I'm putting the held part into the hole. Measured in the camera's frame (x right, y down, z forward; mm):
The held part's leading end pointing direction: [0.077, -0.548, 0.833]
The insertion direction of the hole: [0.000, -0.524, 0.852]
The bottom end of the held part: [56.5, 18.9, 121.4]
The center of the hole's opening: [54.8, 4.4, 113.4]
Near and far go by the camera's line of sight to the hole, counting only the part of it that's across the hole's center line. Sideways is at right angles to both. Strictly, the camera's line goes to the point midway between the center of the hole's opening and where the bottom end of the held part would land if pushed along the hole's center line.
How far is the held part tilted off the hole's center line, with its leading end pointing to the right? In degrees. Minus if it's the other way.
5
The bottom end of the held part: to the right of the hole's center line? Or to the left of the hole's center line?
Left
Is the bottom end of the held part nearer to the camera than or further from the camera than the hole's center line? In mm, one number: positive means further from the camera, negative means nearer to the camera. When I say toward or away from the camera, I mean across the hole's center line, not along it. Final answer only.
14.1
